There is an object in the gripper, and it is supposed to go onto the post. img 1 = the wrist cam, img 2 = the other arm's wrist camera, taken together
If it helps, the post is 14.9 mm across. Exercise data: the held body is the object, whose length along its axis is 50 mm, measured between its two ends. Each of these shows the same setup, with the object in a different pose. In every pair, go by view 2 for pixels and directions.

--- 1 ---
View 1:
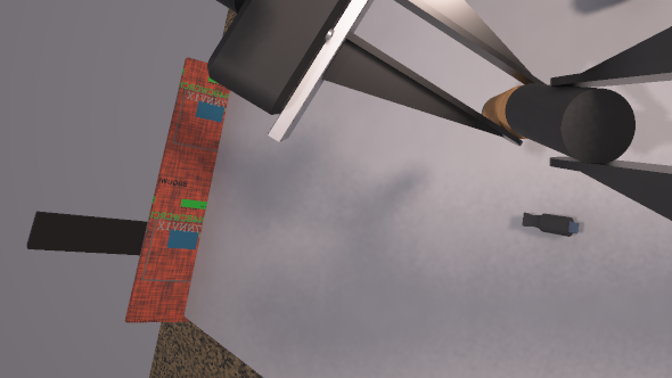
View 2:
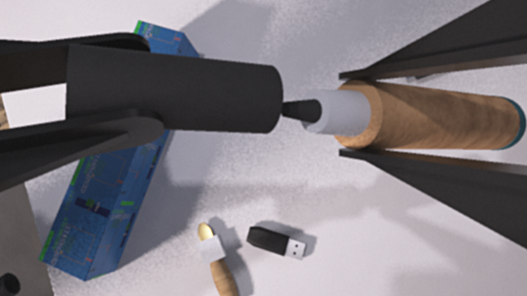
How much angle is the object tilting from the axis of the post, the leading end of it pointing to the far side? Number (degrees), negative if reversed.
-10

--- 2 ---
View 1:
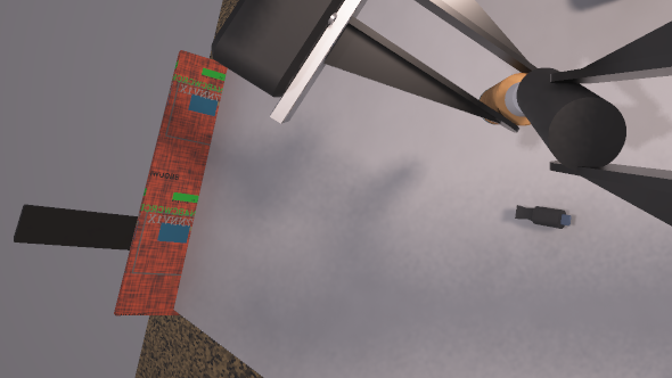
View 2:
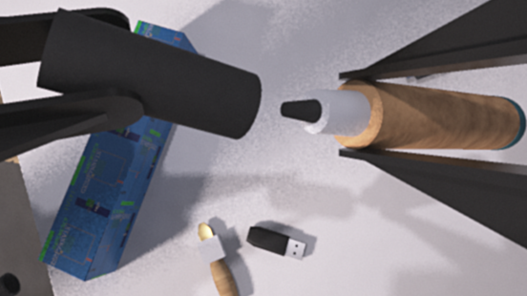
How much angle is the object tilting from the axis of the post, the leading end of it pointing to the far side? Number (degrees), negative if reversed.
-8

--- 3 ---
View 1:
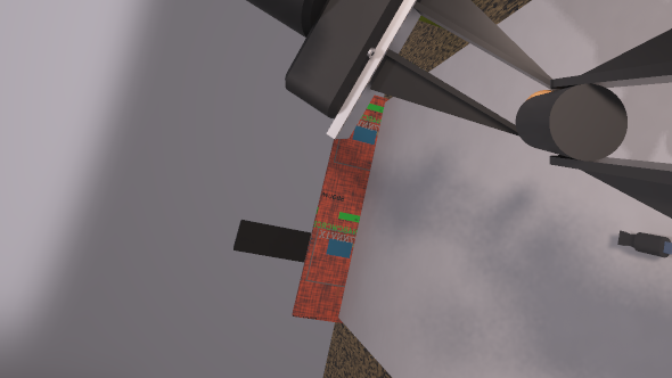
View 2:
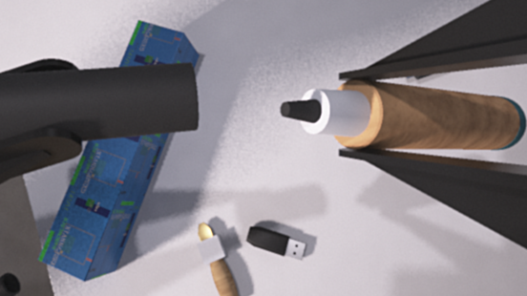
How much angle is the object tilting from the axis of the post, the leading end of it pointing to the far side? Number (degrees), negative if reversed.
-19

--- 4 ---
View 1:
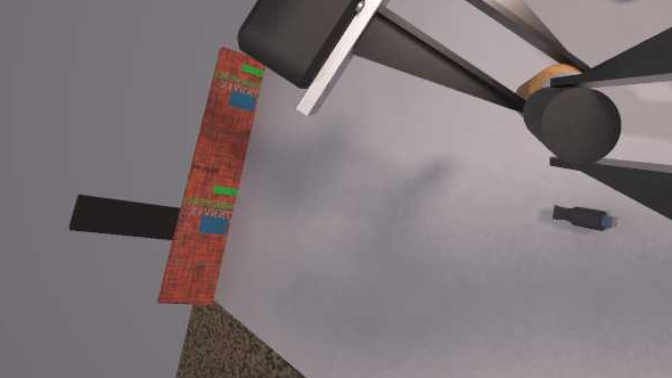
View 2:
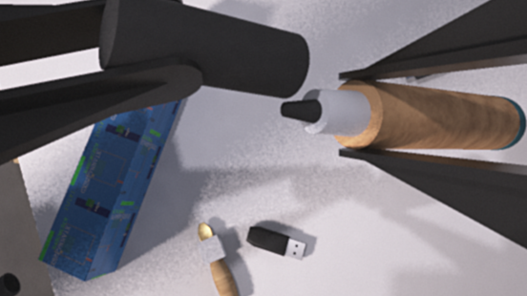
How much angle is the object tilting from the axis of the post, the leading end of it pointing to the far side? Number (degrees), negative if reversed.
-2

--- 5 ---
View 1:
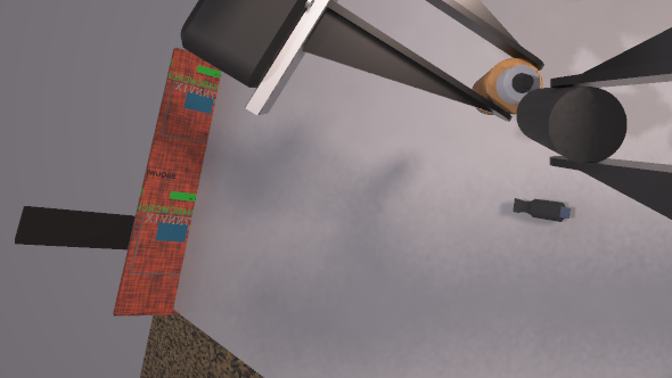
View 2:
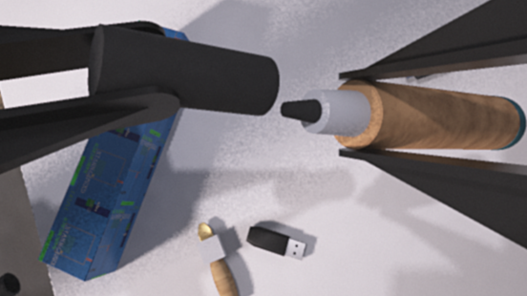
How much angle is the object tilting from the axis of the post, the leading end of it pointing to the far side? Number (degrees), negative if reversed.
-1

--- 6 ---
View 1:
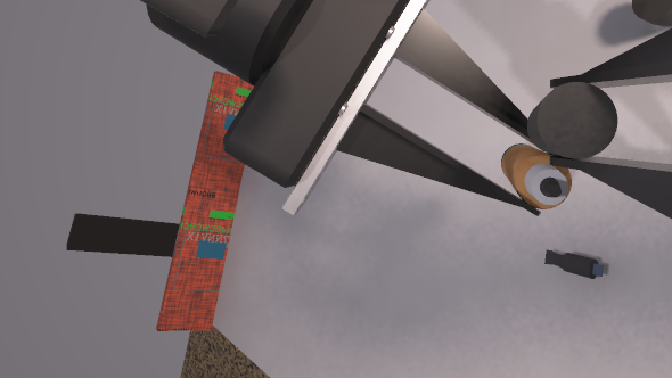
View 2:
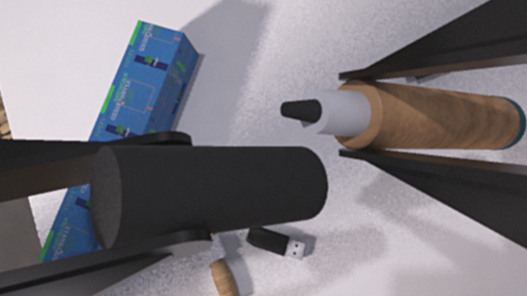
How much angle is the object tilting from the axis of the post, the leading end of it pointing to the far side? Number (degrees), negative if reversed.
4
